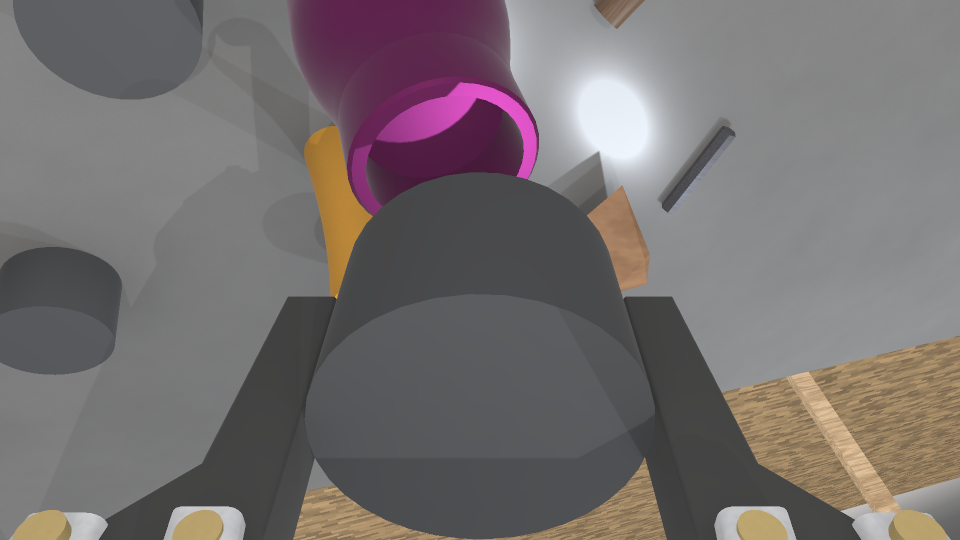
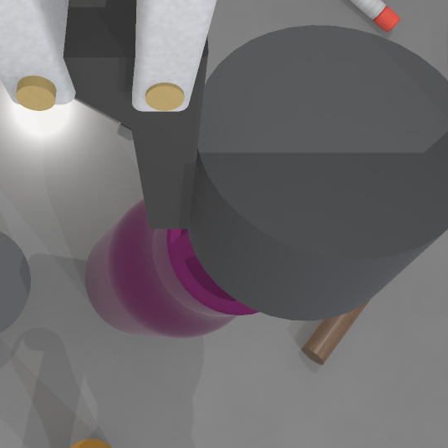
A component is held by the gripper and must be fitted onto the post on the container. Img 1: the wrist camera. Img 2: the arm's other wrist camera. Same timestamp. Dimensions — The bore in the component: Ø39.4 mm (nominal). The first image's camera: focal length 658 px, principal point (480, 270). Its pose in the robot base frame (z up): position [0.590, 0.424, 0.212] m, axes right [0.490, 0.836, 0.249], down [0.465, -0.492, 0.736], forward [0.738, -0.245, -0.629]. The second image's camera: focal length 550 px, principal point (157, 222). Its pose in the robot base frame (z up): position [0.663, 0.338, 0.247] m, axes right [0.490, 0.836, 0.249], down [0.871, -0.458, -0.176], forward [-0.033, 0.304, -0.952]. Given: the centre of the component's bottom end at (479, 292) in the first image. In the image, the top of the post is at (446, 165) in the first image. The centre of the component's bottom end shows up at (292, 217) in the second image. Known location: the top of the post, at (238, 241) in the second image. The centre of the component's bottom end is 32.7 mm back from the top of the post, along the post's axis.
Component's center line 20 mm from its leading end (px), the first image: (479, 376)
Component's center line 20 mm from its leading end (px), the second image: (318, 165)
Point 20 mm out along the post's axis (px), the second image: (272, 228)
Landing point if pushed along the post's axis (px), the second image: (232, 240)
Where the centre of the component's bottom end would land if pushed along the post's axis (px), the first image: (438, 166)

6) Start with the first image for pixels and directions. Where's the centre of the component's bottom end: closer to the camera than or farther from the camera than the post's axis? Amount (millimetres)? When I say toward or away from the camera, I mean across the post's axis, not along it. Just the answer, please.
0 mm

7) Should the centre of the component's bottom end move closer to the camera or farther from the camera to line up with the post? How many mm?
0 mm

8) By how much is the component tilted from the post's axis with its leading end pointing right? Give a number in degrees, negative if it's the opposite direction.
+10

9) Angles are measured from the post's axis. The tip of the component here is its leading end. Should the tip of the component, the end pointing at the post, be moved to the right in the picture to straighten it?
No

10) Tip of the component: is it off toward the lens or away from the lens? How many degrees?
Away from the lens, 19°

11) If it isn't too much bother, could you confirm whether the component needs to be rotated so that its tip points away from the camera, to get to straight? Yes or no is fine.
No
